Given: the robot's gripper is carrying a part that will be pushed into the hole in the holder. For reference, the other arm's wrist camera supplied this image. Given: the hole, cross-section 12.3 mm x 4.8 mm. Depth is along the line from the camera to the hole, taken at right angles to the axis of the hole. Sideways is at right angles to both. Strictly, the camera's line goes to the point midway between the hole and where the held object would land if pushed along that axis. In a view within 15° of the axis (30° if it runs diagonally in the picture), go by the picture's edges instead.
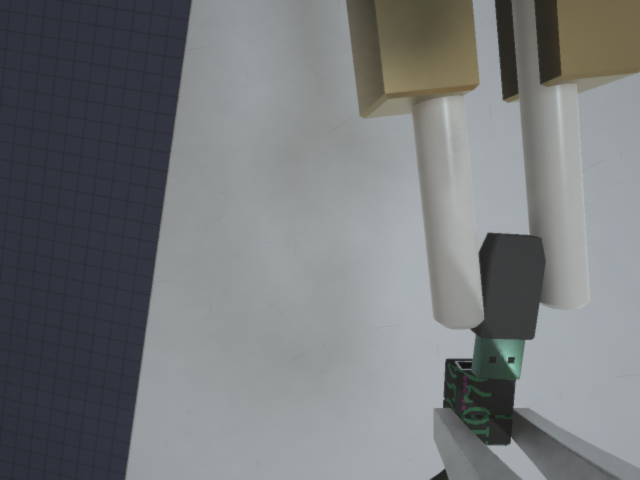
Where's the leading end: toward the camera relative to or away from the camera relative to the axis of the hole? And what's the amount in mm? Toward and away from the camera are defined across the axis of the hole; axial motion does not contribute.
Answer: 10.0 mm toward
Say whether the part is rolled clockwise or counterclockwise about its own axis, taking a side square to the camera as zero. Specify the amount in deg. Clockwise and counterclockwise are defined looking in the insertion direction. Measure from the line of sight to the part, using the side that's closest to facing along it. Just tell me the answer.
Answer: 31° counterclockwise
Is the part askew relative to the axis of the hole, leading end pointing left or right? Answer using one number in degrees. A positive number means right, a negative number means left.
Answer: -3
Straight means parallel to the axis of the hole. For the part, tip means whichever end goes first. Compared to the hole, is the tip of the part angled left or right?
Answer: Left.
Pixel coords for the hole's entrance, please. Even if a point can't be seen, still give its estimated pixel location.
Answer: (479, 365)
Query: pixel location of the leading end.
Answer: (495, 375)
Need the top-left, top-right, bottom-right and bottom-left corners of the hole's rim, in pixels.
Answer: (456, 361), (496, 361), (503, 369), (462, 369)
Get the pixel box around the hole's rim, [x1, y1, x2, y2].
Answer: [456, 361, 503, 369]
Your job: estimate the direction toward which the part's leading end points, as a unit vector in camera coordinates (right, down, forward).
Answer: [-0.07, 0.99, 0.14]
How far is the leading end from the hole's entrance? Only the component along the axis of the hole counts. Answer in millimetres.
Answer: 2.4 mm
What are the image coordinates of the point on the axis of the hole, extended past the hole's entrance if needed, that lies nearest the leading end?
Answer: (480, 358)
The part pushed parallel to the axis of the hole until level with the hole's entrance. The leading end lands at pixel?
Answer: (494, 383)
